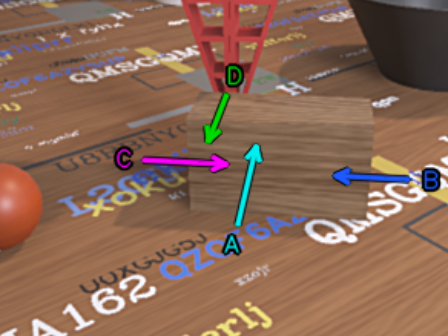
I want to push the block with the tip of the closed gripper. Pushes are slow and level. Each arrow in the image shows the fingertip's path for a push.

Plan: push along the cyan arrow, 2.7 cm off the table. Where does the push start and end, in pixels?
From (237, 224) to (256, 147)

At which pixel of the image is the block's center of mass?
(280, 154)

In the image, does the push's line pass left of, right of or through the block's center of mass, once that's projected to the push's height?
Left of it

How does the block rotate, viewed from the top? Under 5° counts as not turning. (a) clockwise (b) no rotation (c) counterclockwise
a
